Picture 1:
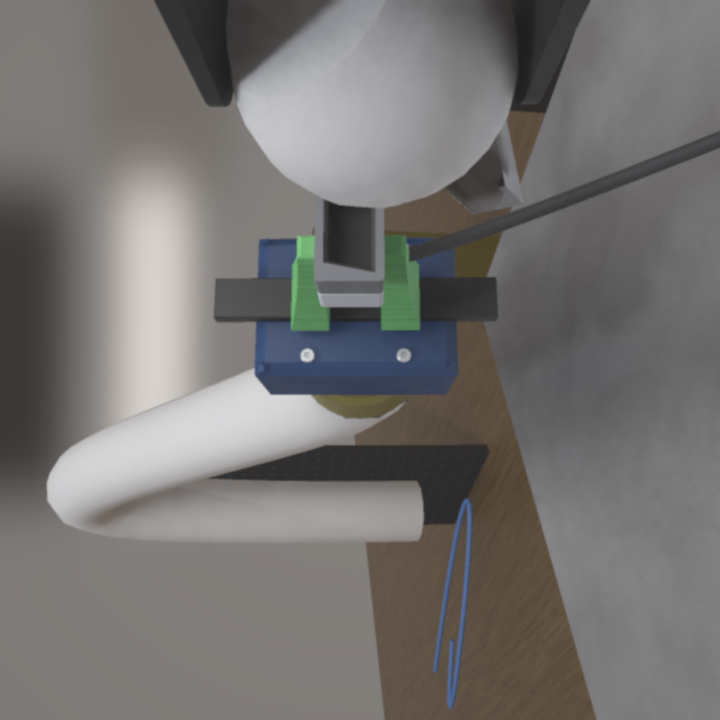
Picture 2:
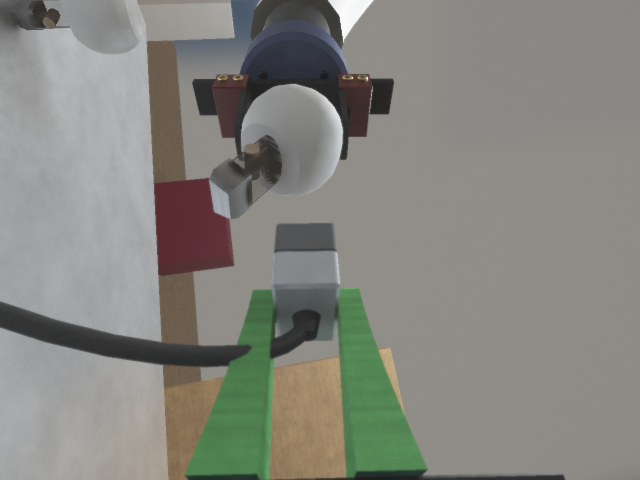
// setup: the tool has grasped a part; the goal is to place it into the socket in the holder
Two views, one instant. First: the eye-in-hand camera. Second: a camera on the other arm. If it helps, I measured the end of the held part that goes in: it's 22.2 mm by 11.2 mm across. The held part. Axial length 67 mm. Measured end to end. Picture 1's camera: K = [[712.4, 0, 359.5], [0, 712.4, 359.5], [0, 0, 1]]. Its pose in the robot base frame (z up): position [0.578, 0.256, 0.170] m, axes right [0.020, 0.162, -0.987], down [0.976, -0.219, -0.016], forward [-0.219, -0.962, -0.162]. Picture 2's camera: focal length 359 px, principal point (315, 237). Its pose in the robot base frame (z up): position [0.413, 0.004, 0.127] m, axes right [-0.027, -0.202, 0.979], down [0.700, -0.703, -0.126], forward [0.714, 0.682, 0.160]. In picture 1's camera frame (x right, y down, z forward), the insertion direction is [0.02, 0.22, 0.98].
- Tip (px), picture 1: (497, 176)
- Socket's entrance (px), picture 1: (349, 226)
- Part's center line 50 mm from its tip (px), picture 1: (370, 49)
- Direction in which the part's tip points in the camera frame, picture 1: [0.57, 0.21, 0.79]
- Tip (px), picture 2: (220, 201)
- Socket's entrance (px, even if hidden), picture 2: (306, 255)
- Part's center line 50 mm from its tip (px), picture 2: (293, 141)
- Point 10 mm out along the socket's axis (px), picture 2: (305, 234)
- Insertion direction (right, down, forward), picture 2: [0.02, 0.71, -0.70]
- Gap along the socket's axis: 30 mm
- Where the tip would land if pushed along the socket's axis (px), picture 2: (206, 258)
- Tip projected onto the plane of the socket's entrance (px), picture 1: (478, 229)
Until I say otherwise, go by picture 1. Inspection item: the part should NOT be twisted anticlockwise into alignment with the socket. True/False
True
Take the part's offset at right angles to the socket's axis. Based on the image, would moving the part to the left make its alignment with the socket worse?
No
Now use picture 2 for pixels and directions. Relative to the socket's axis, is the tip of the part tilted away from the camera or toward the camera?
Away
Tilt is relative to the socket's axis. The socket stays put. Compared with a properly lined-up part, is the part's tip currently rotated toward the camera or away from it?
The tip is rotated 10° away from the camera.
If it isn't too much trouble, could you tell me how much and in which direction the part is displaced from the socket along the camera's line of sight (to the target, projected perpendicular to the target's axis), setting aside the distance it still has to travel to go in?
7 mm away from the camera
